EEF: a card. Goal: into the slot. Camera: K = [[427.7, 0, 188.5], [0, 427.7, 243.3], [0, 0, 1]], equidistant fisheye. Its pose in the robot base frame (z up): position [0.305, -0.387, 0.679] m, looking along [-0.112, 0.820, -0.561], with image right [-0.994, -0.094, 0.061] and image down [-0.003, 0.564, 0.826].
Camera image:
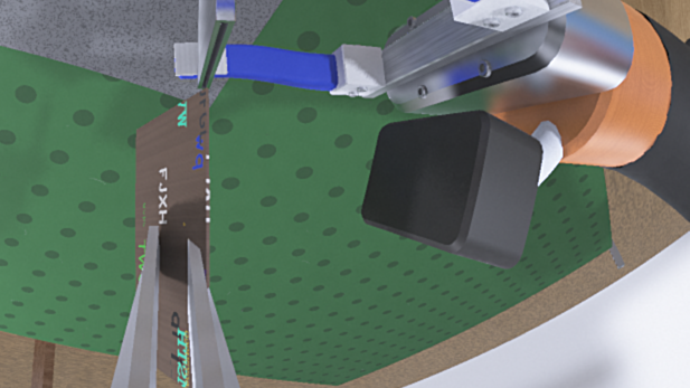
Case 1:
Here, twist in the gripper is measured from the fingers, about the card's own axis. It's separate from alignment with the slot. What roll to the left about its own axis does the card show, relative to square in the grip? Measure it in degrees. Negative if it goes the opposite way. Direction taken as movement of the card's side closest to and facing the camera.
-24
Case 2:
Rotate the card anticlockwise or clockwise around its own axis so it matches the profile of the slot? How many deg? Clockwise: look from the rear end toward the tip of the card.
24° anticlockwise
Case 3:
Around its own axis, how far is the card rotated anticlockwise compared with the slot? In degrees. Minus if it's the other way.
-24
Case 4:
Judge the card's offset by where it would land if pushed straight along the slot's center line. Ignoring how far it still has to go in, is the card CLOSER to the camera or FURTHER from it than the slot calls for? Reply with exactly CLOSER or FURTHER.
FURTHER
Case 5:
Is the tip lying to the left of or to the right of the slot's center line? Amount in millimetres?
13 mm left
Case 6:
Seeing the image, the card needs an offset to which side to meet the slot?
The right
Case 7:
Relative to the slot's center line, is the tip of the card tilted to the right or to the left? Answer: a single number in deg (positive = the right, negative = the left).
-1
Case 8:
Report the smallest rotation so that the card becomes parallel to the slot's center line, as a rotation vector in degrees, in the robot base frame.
[-5, 0, 0]
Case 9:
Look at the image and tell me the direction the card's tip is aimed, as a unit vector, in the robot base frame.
[0.01, -0.59, -0.81]
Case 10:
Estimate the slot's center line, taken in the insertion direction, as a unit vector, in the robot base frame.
[0.00, -0.65, -0.76]
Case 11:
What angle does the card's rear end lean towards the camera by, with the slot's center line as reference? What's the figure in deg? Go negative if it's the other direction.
5
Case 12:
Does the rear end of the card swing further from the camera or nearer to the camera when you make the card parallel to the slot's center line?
Further
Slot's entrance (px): [211, 62]
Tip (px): [166, 111]
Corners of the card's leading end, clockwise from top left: [137, 128], [203, 88], [206, 89], [139, 128]
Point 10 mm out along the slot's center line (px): [211, 98]
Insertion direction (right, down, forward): [0.01, -0.99, -0.11]
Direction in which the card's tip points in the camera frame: [0.00, -1.00, -0.03]
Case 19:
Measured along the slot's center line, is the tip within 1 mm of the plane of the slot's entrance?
No
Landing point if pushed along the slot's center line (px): [166, 88]
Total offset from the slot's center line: 31 mm
